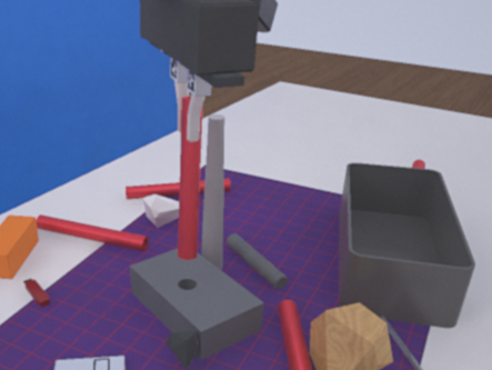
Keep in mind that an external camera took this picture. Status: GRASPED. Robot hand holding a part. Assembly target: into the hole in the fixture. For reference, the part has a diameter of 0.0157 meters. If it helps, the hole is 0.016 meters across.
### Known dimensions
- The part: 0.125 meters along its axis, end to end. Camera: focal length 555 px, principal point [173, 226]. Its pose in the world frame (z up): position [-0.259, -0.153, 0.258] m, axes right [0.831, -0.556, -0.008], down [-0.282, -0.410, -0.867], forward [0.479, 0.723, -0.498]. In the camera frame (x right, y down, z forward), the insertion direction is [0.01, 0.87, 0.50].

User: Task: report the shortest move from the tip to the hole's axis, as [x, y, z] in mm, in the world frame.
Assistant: [0.0, -0.1, 0.0]
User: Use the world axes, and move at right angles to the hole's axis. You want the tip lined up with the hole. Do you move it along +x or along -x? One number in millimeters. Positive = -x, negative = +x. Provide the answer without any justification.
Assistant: 0
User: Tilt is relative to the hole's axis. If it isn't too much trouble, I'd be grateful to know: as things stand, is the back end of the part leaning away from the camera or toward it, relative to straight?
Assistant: Away
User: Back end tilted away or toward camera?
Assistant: away
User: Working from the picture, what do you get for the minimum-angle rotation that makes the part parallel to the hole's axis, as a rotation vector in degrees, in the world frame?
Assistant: [6, -6, 0]
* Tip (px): [187, 255]
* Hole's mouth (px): [187, 284]
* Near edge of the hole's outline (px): [187, 290]
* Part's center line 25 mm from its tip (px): [188, 226]
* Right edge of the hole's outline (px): [196, 284]
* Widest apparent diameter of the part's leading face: 19 px
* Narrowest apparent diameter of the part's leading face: 8 px
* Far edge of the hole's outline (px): [187, 278]
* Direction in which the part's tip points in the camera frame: [-0.02, 0.93, 0.36]
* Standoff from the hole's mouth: 28 mm
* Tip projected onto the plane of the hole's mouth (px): [187, 284]
